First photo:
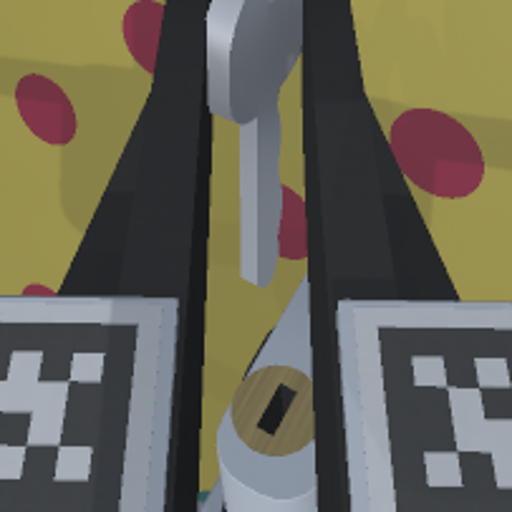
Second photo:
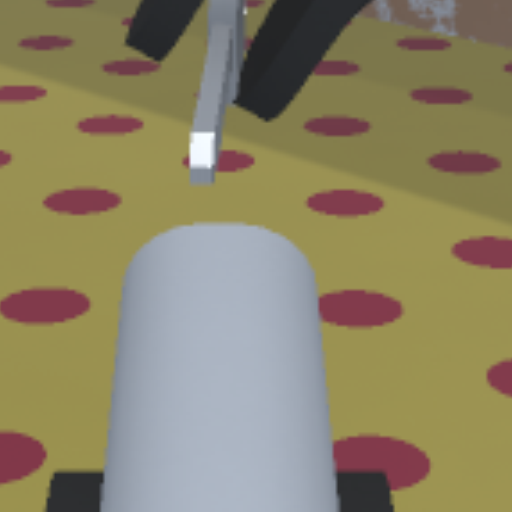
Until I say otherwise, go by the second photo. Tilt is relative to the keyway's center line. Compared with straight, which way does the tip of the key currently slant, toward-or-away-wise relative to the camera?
Toward the camera

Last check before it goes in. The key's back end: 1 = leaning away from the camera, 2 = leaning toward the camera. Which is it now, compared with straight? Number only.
1

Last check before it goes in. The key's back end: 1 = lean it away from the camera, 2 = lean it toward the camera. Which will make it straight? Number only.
2

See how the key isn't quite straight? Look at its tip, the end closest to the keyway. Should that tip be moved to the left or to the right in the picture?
Right
